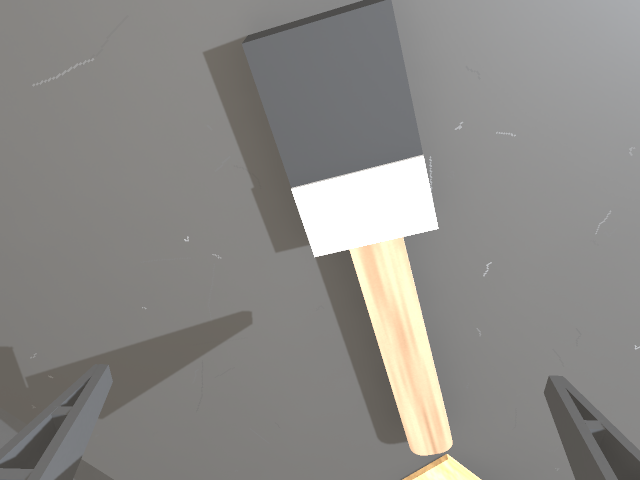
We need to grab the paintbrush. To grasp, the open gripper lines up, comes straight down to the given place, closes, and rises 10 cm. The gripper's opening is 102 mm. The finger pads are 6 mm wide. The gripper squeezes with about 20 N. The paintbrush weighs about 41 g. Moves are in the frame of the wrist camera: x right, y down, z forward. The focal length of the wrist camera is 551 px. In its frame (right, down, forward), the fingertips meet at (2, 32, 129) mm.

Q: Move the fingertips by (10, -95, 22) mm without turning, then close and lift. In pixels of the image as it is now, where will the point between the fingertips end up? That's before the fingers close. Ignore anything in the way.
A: (363, 13)

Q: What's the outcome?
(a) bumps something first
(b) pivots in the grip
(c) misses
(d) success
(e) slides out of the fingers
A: e
